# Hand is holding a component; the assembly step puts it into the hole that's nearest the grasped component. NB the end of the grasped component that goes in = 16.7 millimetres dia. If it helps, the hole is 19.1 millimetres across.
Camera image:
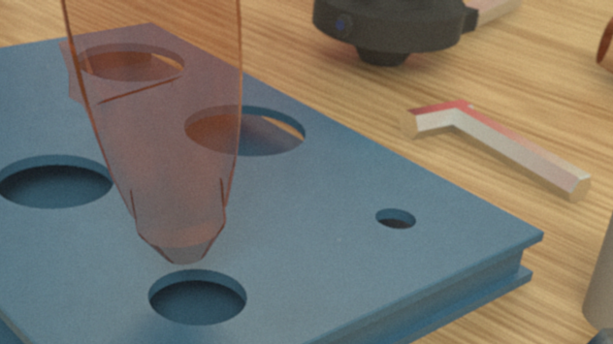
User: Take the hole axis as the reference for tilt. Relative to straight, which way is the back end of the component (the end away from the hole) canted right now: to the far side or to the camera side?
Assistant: Camera side
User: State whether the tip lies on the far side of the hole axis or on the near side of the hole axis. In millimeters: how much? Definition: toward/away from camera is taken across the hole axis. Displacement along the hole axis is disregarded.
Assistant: Far side, 2.8 mm
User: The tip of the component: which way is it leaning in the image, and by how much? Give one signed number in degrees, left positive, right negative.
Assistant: -7.4°
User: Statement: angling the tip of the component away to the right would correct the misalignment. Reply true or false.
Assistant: false
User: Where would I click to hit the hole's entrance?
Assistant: (197, 296)
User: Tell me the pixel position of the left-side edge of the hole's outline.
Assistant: (147, 294)
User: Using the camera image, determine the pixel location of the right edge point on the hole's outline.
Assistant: (247, 297)
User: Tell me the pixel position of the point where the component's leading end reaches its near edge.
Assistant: (185, 264)
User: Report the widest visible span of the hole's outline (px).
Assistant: 99 px
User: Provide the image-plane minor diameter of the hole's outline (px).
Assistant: 57 px
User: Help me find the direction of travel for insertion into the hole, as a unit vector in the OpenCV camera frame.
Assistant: [-0.09, 0.83, 0.55]
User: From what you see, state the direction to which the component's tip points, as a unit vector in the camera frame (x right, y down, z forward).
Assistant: [0.03, 0.81, 0.59]
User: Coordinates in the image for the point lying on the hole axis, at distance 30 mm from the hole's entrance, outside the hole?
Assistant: (202, 155)
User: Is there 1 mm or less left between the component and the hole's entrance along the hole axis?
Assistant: No
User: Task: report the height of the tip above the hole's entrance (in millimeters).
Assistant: 8.0 mm
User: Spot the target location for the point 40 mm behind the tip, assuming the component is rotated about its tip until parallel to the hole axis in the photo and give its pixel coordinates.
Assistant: (190, 49)
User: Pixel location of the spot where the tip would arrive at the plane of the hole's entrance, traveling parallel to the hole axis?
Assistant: (184, 287)
